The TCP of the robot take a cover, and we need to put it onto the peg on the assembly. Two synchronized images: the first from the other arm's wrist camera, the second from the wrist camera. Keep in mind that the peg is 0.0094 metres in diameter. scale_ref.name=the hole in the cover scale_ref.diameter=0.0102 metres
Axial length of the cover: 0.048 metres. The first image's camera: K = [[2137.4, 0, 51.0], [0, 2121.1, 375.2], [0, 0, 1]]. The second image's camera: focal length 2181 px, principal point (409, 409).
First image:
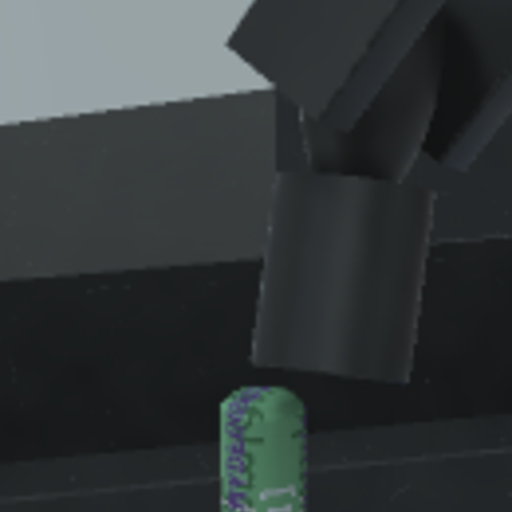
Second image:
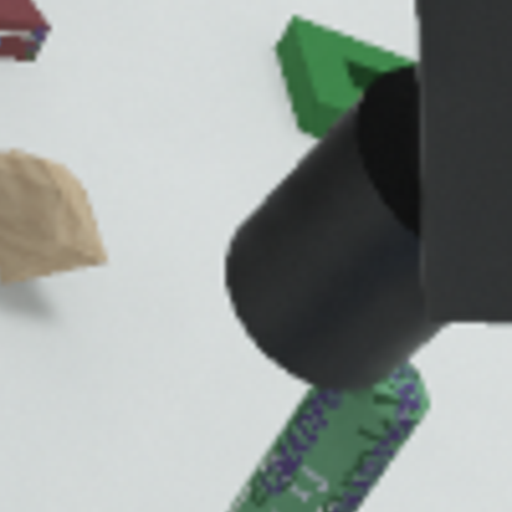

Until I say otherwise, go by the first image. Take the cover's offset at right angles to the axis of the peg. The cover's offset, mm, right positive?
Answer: 7 mm
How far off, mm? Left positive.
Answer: -7 mm
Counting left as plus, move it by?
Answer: 7 mm
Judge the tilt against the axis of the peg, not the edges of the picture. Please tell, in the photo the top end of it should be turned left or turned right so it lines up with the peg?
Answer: left
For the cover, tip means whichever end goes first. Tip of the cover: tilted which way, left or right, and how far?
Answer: 8° to the left
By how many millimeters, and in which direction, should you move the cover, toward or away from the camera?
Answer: 5 mm away from the camera
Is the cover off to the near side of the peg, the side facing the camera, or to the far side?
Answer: near
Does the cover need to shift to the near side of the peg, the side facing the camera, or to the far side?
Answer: far
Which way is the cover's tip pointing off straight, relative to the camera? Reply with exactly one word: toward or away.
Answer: toward
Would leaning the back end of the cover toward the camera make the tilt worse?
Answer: No
